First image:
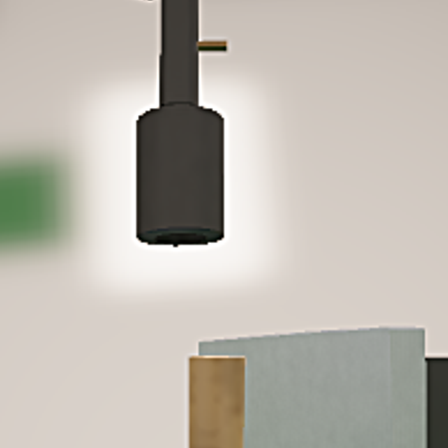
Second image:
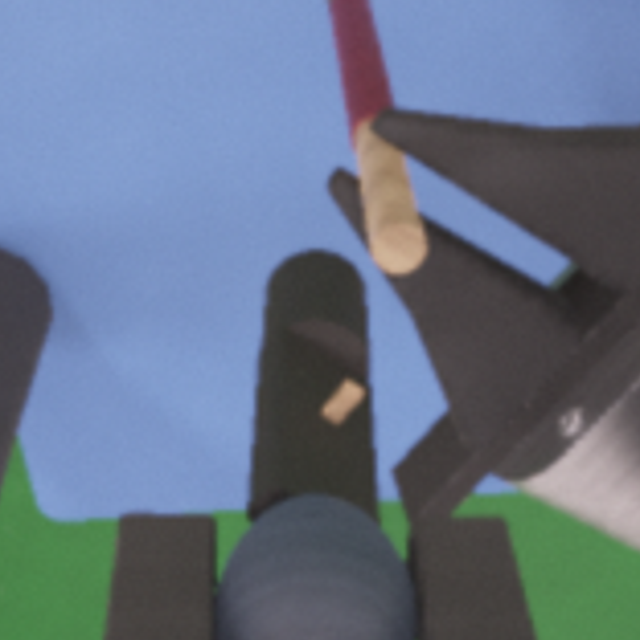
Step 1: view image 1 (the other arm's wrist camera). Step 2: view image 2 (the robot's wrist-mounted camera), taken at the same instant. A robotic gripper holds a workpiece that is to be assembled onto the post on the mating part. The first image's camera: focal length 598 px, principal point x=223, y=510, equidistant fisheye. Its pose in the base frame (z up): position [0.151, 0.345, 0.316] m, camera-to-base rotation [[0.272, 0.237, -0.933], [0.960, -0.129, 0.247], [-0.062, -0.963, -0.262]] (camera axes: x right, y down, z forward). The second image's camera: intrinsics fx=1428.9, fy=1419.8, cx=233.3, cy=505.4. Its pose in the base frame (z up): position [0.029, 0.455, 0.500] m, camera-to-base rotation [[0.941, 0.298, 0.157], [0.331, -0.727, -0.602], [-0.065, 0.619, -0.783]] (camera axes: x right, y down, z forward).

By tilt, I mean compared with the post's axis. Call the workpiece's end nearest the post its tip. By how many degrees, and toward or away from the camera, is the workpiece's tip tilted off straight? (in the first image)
2 degrees, toward the camera.
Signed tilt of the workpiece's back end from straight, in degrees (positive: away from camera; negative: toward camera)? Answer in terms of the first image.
+2°
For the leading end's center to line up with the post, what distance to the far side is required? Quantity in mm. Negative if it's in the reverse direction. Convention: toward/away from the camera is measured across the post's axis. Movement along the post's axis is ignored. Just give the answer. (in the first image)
-12
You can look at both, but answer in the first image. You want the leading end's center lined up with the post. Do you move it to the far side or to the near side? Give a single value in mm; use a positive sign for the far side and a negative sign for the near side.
-12
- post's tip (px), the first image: x=216, y=356
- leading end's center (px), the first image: x=180, y=238
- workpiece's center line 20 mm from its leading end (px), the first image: x=180, y=120
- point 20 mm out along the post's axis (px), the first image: x=218, y=211
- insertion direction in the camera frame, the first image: [-0.01, 0.96, 0.28]
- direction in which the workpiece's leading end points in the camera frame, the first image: [0.01, 0.97, 0.25]
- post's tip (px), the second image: x=398, y=248
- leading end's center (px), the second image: x=315, y=294
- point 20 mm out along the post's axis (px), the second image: x=412, y=313
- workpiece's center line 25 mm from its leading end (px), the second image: x=315, y=391
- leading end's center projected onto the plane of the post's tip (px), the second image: x=310, y=236
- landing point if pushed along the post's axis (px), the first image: x=179, y=354
